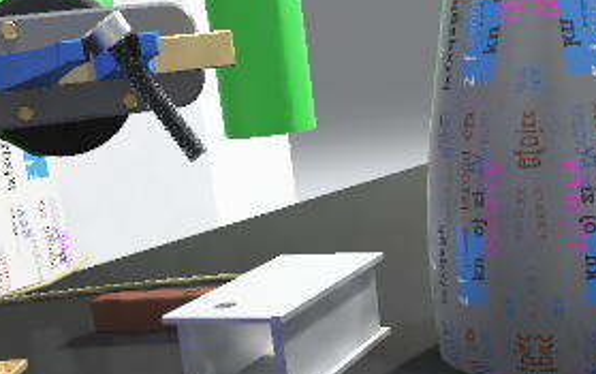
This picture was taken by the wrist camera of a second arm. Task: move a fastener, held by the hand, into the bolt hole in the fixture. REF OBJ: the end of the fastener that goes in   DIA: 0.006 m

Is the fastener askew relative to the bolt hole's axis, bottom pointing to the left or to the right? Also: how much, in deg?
30° right
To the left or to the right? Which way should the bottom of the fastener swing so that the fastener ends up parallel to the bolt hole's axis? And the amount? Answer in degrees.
30° left
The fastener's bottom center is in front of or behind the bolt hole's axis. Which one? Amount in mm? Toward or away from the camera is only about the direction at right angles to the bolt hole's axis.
Unclear from this view: probably between 2.0 mm behind and 13.0 mm behind. A closer look or another angle would help.
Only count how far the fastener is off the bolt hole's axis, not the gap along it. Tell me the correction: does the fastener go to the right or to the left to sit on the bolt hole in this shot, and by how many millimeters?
To the right, 1.2 millimeters
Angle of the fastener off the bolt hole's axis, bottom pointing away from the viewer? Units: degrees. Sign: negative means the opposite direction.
5
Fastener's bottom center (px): [198, 155]
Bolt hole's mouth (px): [225, 305]
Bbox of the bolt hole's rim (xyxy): [213, 302, 237, 308]
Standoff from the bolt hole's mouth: 37.8 mm
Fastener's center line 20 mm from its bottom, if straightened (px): [186, 73]
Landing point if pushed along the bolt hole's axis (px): [220, 299]
